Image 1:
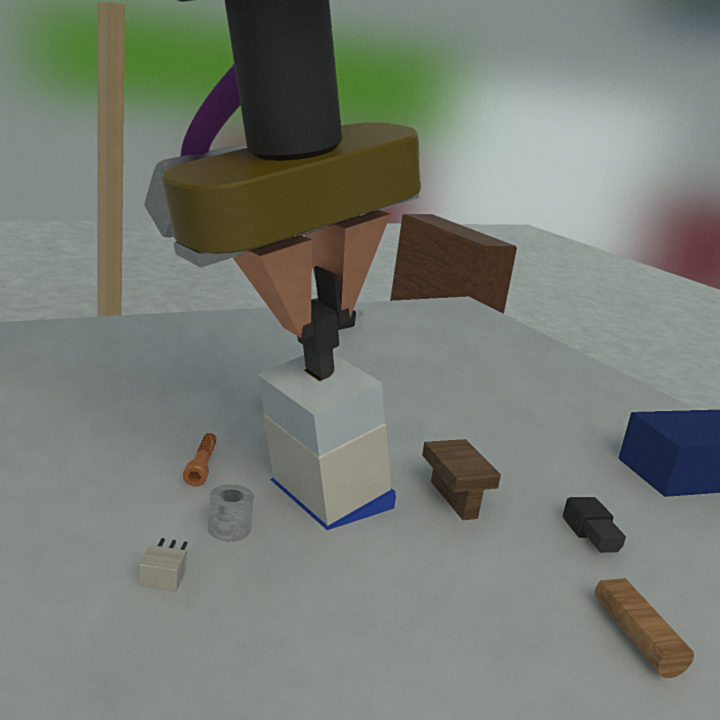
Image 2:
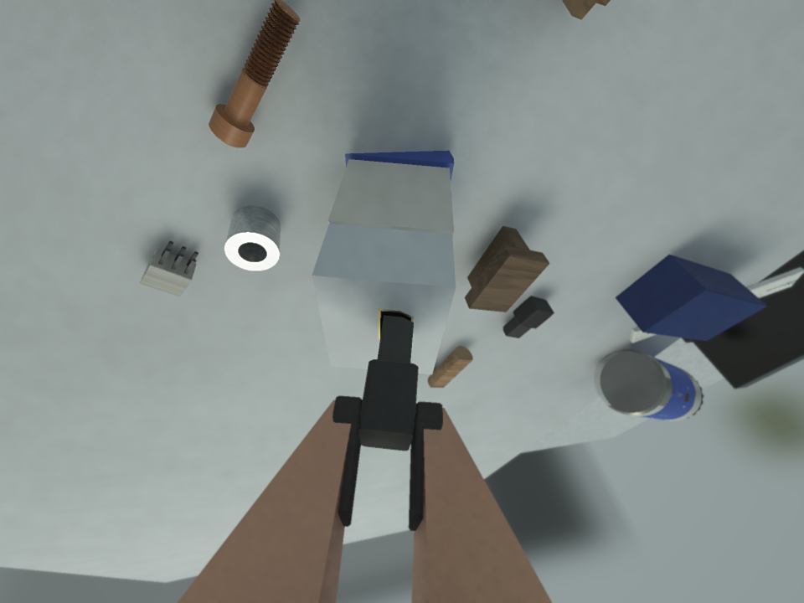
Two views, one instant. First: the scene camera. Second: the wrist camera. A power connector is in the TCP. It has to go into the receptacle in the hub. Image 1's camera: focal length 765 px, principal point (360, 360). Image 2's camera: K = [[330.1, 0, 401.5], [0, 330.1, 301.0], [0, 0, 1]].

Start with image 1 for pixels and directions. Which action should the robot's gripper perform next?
Tilt the power connector's tail end 4 degrees away from the camera, pivoting on its tip. Shift the power connector 1.0 mm left. Then push it straight in.
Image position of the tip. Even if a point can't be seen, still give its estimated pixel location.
(321, 370)
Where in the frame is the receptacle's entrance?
(319, 371)
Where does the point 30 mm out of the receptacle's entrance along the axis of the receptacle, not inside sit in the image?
(312, 317)
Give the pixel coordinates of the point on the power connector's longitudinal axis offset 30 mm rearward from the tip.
(316, 318)
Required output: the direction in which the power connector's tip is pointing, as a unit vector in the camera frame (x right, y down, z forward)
[0.05, 0.83, 0.56]
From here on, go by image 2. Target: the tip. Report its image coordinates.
(398, 328)
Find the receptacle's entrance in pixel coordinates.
(395, 326)
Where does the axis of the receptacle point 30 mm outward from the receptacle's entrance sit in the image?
(387, 418)
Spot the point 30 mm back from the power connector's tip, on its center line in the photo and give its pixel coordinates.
(387, 424)
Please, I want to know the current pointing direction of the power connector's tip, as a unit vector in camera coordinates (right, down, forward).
[0.09, -0.80, 0.59]
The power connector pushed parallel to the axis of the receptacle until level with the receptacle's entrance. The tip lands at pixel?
(398, 326)
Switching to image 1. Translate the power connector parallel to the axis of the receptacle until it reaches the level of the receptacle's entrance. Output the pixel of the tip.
(321, 371)
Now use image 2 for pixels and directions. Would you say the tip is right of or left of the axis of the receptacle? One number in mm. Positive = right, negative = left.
1.0
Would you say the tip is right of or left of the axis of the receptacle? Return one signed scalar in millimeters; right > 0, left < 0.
1.0
